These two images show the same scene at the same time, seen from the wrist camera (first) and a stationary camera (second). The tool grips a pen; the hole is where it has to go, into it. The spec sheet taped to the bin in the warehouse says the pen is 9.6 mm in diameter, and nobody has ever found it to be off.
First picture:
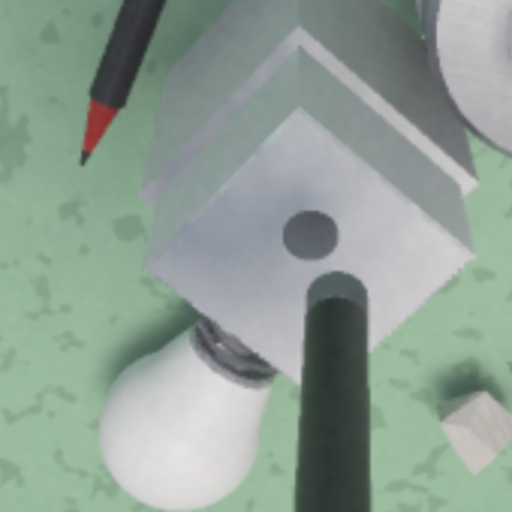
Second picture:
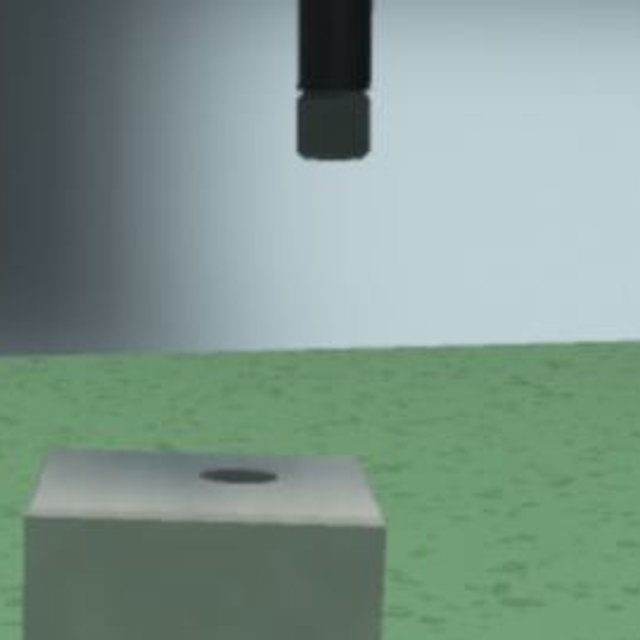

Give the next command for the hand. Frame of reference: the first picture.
Shift the pen 4.2 mm left and 11.1 mm away from the camera. Then push it straight in.
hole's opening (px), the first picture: [310, 236]
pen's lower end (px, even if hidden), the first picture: [337, 295]
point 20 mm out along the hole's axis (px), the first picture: [311, 289]
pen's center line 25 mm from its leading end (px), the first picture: [335, 386]
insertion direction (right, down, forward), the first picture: [-0.02, -0.50, 0.86]
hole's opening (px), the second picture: [238, 476]
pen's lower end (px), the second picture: [333, 159]
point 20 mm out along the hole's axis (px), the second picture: [244, 324]
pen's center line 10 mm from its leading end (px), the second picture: [334, 81]
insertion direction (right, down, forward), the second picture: [-0.02, 0.98, 0.22]
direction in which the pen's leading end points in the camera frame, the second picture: [0.00, 0.98, 0.20]
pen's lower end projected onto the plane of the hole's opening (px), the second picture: [319, 472]
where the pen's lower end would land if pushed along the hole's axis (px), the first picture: [332, 181]
